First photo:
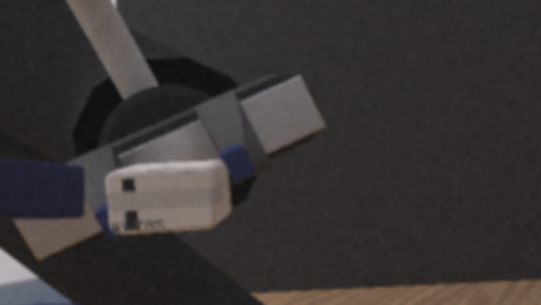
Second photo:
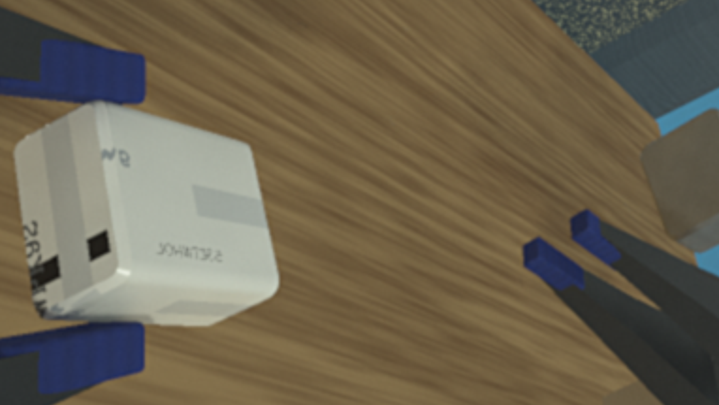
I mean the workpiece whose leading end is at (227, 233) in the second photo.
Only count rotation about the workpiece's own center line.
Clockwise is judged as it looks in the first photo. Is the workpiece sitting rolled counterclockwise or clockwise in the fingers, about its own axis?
clockwise
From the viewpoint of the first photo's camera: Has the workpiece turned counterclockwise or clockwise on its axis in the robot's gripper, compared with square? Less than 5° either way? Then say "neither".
clockwise
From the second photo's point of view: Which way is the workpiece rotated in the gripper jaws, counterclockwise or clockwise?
counterclockwise
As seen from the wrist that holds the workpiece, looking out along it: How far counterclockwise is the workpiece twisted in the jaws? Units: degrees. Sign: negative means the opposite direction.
23
